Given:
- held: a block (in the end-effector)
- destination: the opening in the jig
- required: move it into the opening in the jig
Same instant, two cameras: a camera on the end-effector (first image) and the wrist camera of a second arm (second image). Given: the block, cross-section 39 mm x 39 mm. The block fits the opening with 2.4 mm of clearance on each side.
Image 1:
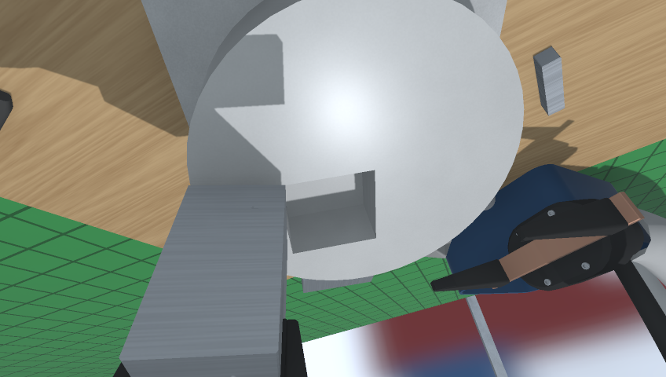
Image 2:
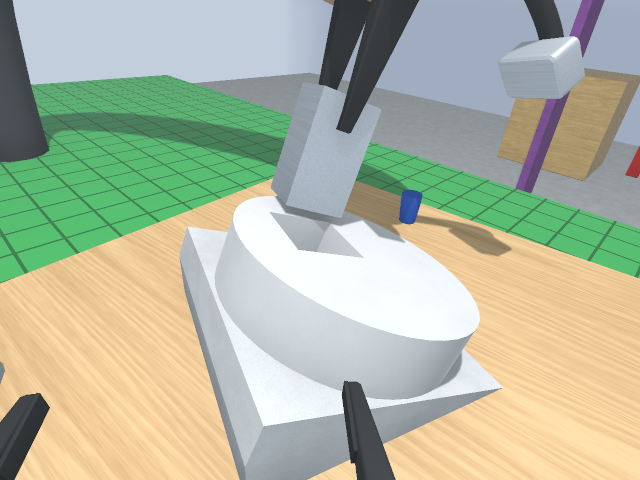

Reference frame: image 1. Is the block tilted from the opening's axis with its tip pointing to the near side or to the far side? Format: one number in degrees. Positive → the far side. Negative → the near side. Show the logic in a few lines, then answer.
Tip at [242, 219]
50 mm back along its center line: [224, 321]
If it were straight, that would be at [237, 319]
The difference has a component of 0.5 px to the far side
At about 1.78 px/mm, that's 0.5 / 1.78 = 0.3 mm
Its rear end leans asin(0.3 / 50) = 0° that way
Answer: 0
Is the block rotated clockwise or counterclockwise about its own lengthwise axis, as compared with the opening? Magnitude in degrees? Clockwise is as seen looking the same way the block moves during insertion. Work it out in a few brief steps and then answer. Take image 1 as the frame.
Across its tip, its midline runs from [198, 219] to [285, 218]
Matched to the opening, that would run from [199, 224] to [284, 214]
So it's rolled about 8° clockwise
Answer: clockwise, 8°
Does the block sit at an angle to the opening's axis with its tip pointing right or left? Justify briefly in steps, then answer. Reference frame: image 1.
Tip at [242, 219]
50 mm back along its center line: [224, 321]
If it were straight, that would be at [237, 319]
The difference has a component of 13.7 px left
At about 3.11 px/mm, that's 13.7 / 3.11 = 4.4 mm
Its rear end leans asin(4.4 / 50) = 5° that way, so its tip points right
Answer: right
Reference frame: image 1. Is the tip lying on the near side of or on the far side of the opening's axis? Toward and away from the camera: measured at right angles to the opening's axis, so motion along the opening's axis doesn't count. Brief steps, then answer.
Image 1: tip at [242, 219], opening at [331, 214]
Image 2: tip at [304, 202], opening at [315, 234]
Let g be the gap along the axis, d the offset away from image 1's camera, and s the offset to the right in image 1
s ≈ -40.5 mm
In image 1 it looks -7.6 mm out along the axis: 0.68 g + 0.72 d + 0.13 s = -7.6
In image 2 it looks 16.5 mm out along the axis: 0.94 g - 0.17 d - 0.3 s = 16.5
Solving: g = 3.5 mm, d = -6.5 mm
Answer: near side
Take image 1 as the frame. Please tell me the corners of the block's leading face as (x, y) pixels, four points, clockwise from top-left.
[190, 185], [284, 185], [286, 247], [205, 249]
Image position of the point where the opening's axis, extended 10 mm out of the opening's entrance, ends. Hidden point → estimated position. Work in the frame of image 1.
[334, 229]
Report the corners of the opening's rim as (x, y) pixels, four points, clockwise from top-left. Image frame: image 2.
[269, 211], [329, 222], [364, 257], [298, 249]
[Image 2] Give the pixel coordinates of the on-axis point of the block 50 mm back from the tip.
[329, 129]
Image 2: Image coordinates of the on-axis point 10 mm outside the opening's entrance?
[321, 219]
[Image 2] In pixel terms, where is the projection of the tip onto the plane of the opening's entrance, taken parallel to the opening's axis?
[302, 207]
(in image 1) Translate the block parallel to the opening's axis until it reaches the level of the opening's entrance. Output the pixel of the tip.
[242, 214]
